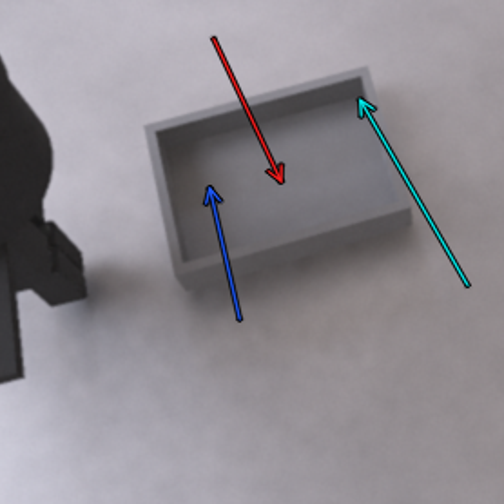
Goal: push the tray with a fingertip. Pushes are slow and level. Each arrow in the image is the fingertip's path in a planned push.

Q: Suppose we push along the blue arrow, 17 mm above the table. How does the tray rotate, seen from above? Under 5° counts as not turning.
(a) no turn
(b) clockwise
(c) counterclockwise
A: b
